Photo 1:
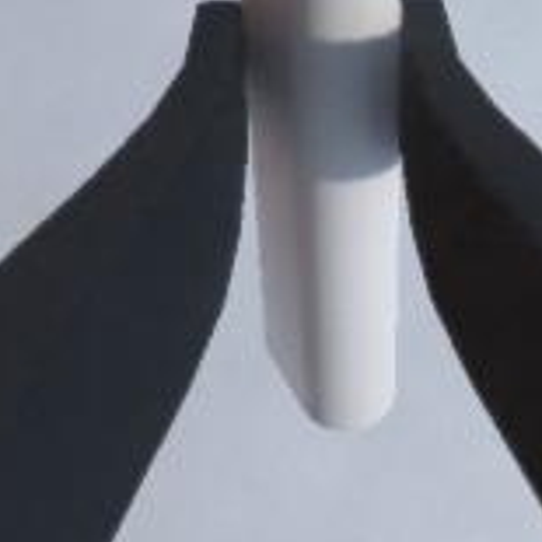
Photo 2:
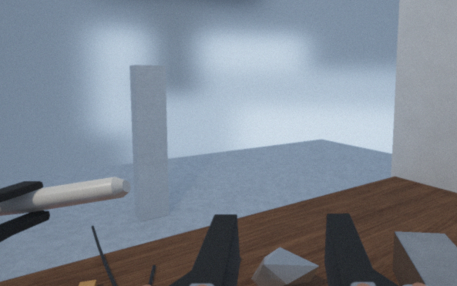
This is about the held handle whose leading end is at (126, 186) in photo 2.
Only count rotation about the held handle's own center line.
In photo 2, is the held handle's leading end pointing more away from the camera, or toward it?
Toward
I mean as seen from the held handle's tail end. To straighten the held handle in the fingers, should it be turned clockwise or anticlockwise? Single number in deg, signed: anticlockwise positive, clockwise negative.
-26
